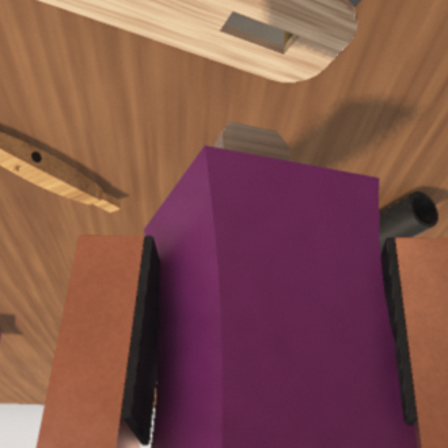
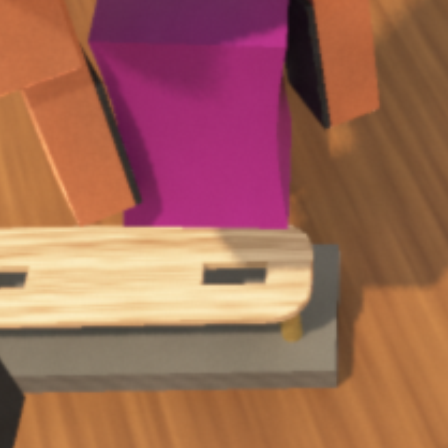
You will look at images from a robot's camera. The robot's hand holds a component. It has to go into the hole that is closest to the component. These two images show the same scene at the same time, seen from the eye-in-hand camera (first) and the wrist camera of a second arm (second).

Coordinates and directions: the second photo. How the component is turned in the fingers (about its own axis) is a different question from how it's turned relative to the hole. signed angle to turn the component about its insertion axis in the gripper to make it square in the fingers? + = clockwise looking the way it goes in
-26°

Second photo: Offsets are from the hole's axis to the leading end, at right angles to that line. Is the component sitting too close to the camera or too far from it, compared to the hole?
Too close

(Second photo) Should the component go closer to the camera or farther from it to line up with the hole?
Farther

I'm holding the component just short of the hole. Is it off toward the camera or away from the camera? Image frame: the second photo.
It's off toward the camera.

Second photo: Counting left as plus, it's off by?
1.2 mm

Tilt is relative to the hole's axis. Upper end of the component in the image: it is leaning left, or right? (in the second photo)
right
